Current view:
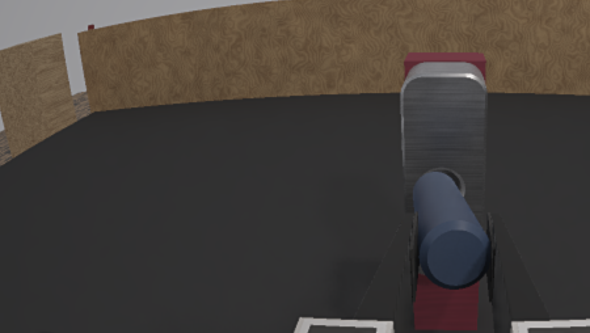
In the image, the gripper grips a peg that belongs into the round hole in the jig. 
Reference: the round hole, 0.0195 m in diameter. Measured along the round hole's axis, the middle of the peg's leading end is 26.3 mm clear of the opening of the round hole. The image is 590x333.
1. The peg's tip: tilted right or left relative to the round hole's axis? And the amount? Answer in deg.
5 deg left

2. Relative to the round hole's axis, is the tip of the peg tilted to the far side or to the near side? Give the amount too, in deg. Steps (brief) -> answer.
If it were straight, the peg would be seen about 26° from end-on
It's seen about 12° from end-on
Its back end leans 26 - 12 = 14° to the near side, so its tip points to the far side
=> 14 deg to the far side

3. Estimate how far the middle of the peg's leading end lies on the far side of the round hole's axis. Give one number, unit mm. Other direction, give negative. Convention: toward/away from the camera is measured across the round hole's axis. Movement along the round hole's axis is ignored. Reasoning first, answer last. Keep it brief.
Tip at (434, 193), round hole at (441, 189)
Gap along the axis ≈ 26.3 mm
Pushed straight in, it lands at (436, 169)
Its miss has a component of 19.6 px to the near side
Scale that way ≈ 1.88 px/mm
Offset = 19.6 / 1.88 = 10.4 mm
=> -10.4
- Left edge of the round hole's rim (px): (421, 188)
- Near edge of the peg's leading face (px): (435, 175)
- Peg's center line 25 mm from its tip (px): (439, 205)
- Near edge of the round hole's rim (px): (442, 171)
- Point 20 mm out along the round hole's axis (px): (440, 208)
